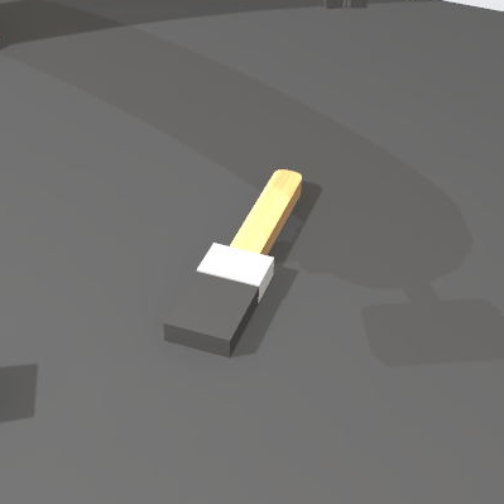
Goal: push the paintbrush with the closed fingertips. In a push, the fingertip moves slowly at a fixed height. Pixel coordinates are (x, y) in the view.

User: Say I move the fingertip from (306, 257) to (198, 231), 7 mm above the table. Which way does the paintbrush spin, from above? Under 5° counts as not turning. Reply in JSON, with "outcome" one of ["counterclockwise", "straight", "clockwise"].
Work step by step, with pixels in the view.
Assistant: In the view, it goes mostly left.
The center of mass is at (242, 261).
The push's line passes above the center of mass.
Pushing left, above the center of mass, turns it counterclockwise.
Answer: {"outcome": "counterclockwise"}
